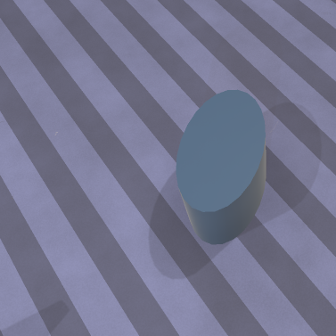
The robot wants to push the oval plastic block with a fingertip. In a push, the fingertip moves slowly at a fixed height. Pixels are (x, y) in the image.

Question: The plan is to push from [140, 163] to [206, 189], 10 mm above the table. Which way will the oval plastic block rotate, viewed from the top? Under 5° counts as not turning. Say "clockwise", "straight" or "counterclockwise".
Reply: counterclockwise
